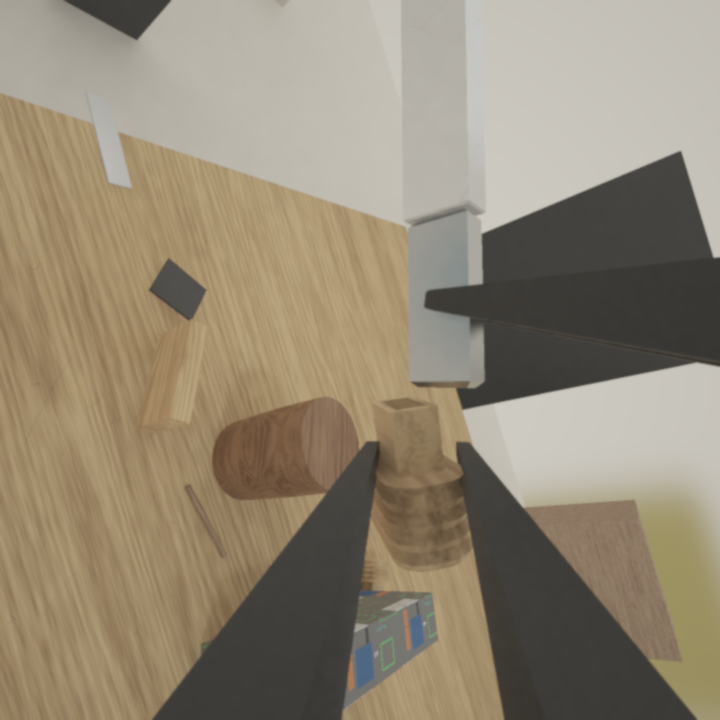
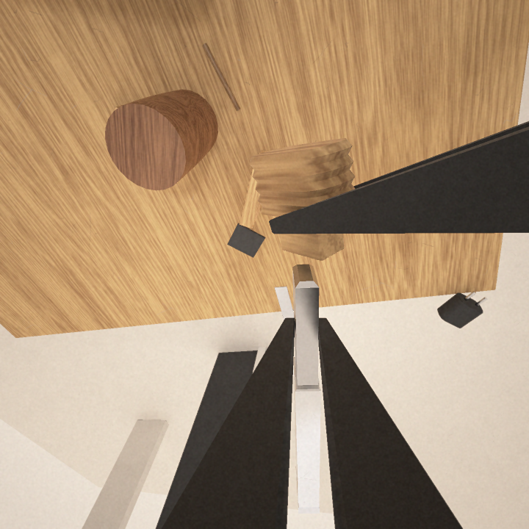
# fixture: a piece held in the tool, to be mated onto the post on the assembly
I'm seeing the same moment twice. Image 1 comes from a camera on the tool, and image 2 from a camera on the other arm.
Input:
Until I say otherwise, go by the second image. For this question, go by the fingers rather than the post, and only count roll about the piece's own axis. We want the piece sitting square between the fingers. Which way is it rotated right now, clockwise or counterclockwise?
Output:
Right now it's rotated clockwise, by 18.4°.
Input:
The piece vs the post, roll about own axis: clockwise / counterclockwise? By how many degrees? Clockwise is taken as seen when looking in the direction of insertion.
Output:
Counterclockwise, 38.5°
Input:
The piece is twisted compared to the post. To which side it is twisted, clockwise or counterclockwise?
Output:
Counterclockwise
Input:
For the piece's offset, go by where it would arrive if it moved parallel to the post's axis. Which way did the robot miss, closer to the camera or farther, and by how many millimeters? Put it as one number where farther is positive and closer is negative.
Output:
+14 mm
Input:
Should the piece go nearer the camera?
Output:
Yes
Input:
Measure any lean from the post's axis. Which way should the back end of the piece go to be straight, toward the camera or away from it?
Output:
Away from the camera, by 2.2°.
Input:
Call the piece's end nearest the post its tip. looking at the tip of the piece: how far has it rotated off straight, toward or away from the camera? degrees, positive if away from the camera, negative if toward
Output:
+2.2°
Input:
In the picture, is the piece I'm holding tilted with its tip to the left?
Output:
No
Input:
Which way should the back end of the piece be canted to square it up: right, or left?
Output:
It should be canted right.
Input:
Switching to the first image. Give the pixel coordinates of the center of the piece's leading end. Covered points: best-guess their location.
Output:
(402, 403)
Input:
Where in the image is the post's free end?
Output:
(446, 387)
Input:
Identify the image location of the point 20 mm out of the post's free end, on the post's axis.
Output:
(447, 454)
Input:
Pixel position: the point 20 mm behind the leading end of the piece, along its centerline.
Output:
(409, 465)
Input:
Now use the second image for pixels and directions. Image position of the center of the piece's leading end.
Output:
(311, 249)
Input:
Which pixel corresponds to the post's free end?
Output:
(304, 272)
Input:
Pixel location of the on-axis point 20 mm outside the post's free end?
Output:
(304, 225)
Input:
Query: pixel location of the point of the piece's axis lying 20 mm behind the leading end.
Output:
(304, 205)
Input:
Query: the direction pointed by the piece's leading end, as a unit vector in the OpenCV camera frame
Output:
[0.21, 0.89, 0.40]
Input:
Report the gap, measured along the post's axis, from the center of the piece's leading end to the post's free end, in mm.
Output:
5 mm
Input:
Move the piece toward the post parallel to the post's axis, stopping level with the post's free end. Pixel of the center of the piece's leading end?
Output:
(311, 259)
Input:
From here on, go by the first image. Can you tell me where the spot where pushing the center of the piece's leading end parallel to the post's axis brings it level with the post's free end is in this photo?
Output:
(401, 387)
